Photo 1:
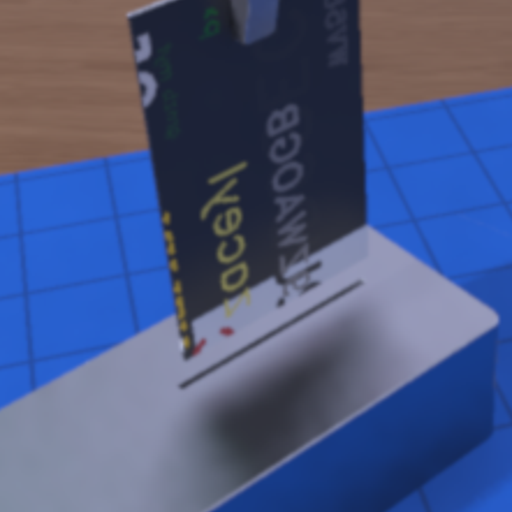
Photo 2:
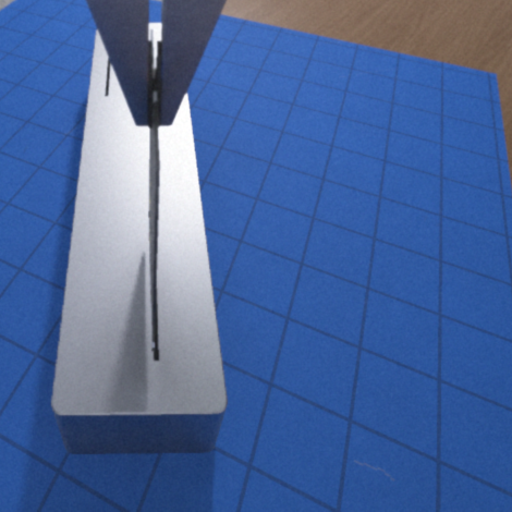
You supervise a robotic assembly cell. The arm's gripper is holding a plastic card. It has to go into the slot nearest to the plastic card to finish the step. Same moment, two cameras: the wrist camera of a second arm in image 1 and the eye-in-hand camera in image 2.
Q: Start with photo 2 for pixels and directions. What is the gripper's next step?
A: Move the plastic card 1.2 mm right and 1.1 mm to the far side. Then slide it straight in.
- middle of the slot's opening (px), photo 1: (275, 331)
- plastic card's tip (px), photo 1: (280, 306)
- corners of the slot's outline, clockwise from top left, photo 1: (179, 383), (358, 279), (363, 283), (184, 387)
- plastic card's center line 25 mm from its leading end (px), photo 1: (272, 220)
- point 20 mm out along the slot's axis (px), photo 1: (269, 266)
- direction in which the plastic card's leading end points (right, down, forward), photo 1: [0.04, 0.79, 0.61]
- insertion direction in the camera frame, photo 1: [0.04, 0.79, 0.61]
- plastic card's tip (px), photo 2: (151, 276)
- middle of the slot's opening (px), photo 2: (154, 285)
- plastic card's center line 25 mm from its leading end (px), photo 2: (151, 234)
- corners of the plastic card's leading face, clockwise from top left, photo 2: (148, 218), (150, 218), (154, 347), (151, 347)
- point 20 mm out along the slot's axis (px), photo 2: (155, 254)
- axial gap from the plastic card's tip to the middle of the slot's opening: 8.1 mm
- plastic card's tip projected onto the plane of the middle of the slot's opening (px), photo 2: (150, 287)
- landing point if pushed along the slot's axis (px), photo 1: (282, 331)
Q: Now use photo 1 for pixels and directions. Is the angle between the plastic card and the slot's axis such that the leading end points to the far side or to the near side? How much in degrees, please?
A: 0°
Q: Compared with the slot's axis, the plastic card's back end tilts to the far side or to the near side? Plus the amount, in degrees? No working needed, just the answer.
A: 0°
